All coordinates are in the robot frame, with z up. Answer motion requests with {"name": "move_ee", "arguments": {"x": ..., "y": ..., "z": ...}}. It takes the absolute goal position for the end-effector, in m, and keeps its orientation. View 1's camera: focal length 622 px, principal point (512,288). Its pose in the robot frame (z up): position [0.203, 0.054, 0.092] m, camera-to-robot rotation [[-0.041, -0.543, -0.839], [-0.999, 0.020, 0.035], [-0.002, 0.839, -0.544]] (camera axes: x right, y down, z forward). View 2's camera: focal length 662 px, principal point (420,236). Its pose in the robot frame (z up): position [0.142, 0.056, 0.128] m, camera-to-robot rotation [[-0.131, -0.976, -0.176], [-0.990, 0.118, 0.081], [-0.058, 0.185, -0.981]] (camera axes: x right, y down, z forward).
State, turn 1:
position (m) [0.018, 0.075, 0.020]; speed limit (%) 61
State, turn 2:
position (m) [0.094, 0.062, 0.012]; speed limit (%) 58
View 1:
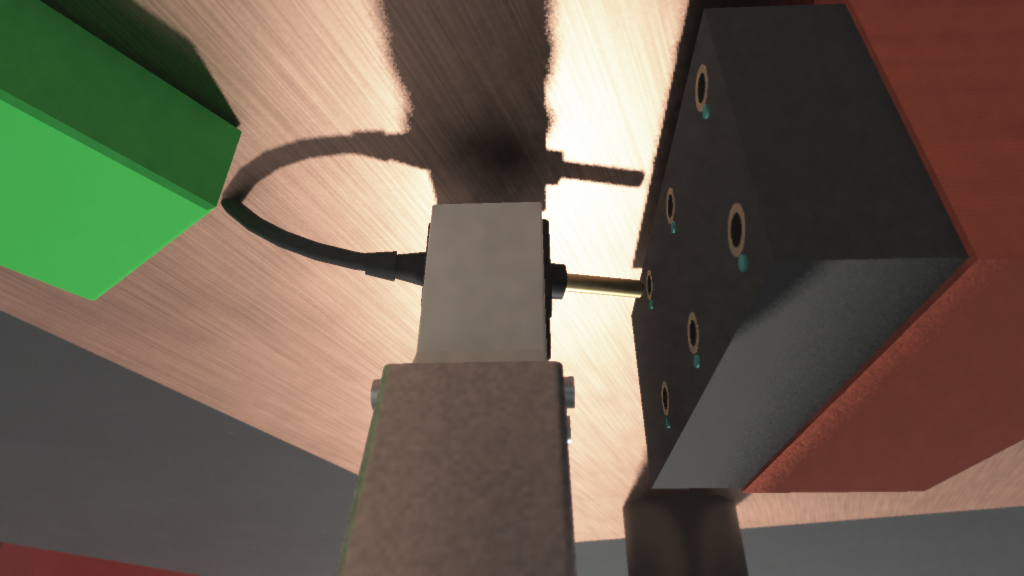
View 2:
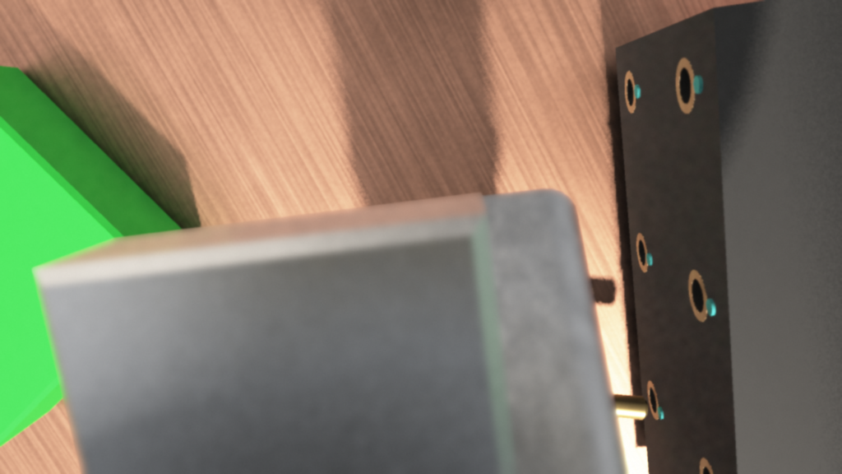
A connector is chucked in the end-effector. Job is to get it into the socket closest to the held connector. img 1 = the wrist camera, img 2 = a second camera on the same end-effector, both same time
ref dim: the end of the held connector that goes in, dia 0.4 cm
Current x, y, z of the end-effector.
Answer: [0.094, 0.062, 0.012]
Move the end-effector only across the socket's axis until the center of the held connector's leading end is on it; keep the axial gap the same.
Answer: {"name": "move_ee", "arguments": {"x": 0.095, "y": 0.062, "z": 0.012}}
